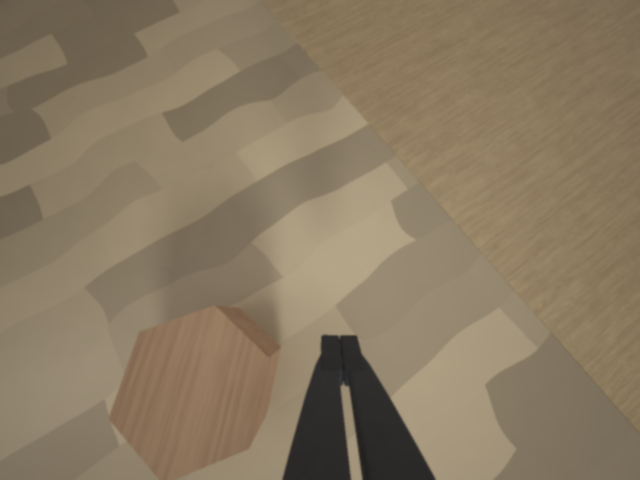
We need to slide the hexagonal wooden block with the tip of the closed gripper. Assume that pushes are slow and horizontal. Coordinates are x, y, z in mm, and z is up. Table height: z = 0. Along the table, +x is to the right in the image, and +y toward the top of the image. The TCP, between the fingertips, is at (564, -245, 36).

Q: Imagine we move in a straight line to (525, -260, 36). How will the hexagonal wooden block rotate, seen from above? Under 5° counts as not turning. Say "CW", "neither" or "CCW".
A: neither

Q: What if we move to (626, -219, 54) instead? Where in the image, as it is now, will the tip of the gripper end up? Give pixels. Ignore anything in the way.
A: (484, 279)

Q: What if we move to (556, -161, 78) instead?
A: (321, 126)
